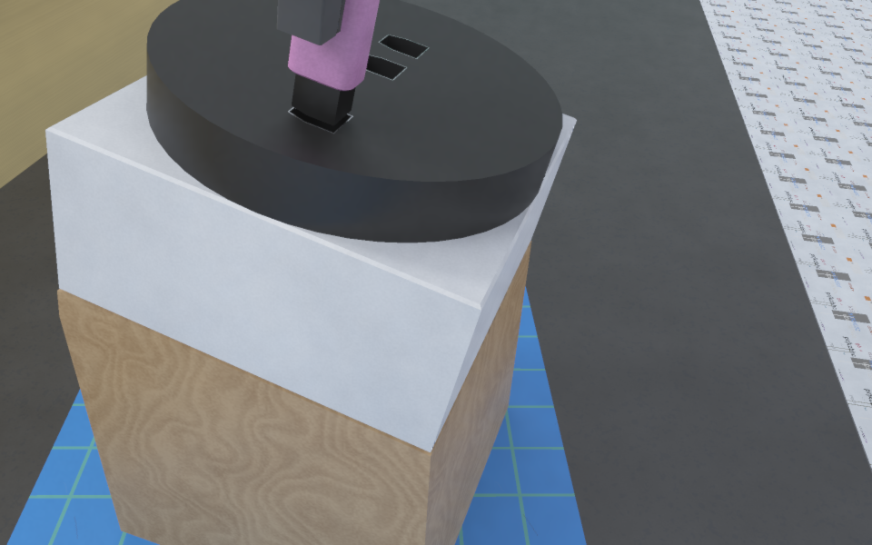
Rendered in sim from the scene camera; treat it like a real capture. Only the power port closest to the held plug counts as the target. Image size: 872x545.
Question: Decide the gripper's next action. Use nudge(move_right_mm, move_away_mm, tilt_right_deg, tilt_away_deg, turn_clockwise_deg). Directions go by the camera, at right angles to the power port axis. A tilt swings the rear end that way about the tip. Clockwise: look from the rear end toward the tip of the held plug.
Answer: nudge(0.0, 0.1, 0, 0, 0)
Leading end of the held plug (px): [320, 109]
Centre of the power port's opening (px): [319, 115]
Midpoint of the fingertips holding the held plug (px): [330, 17]
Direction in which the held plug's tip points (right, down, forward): [-0.24, 0.76, 0.61]
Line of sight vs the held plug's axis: 62°
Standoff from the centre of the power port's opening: 1.8 mm
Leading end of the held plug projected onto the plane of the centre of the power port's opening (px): [319, 115]
